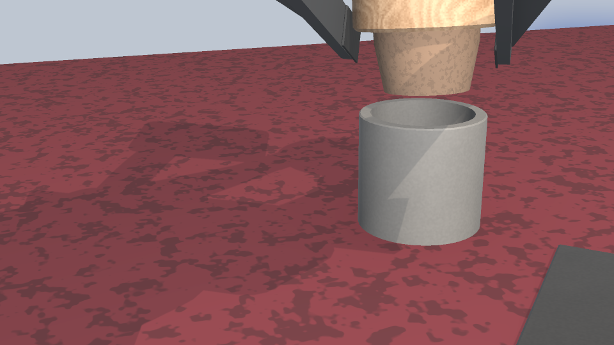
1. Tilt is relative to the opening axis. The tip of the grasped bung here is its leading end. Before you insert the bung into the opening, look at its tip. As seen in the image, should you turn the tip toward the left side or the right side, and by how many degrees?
The left side, 3 degrees

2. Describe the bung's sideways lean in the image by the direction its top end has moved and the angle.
Left, 3°

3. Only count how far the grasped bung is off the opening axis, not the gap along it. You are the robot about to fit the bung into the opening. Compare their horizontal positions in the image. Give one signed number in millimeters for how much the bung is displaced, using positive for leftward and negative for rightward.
-0.9 mm

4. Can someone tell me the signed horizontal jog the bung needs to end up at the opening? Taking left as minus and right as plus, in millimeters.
-0.9 mm

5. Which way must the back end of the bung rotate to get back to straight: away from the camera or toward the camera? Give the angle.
Toward the camera, 5°

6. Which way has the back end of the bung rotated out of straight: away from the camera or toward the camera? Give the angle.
Away from the camera, 5°
